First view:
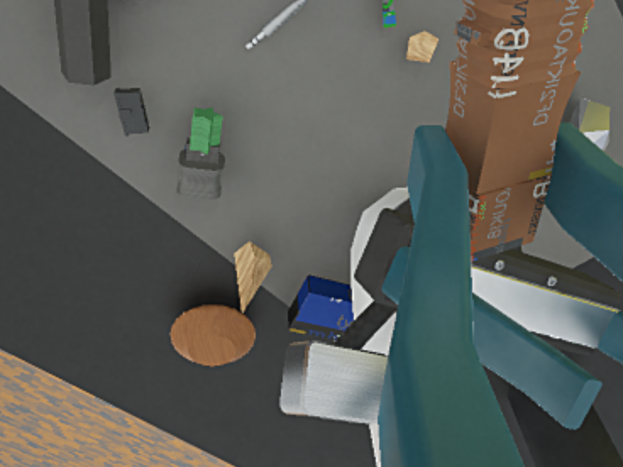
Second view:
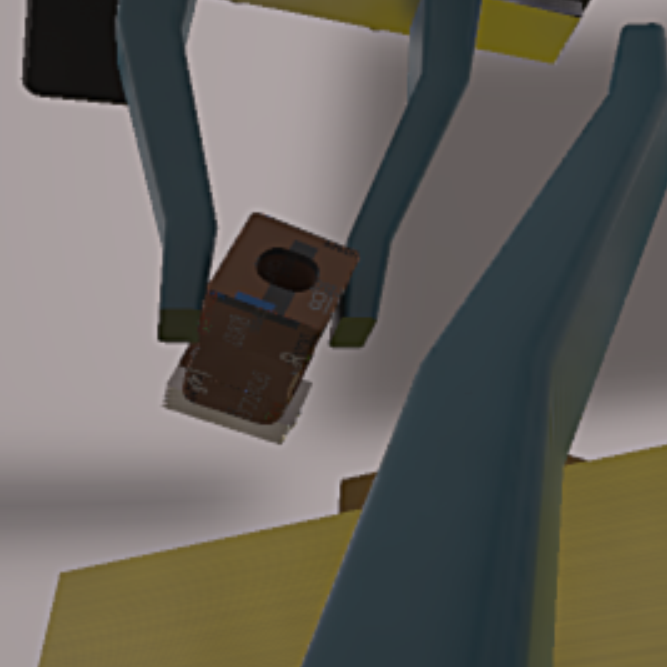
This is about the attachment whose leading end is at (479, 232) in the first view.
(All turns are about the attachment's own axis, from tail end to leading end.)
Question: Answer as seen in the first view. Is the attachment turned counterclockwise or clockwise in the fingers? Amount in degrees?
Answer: Counterclockwise, 19 degrees

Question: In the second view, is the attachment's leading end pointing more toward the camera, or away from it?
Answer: Toward

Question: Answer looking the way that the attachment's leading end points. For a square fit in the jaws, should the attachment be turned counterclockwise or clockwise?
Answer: Clockwise
